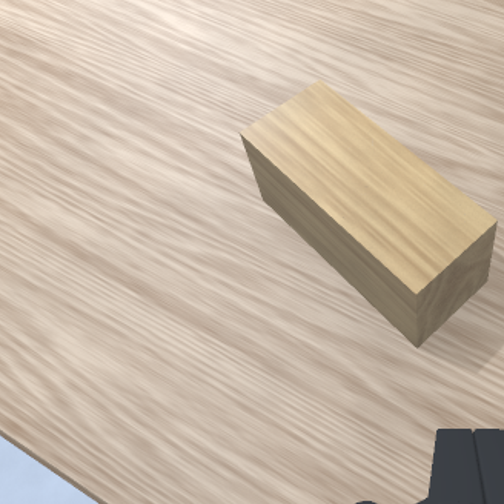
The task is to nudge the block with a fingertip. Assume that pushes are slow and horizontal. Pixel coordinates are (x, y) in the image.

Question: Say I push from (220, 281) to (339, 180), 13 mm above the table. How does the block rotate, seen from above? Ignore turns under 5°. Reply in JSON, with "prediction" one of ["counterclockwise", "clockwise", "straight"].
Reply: {"prediction": "clockwise"}
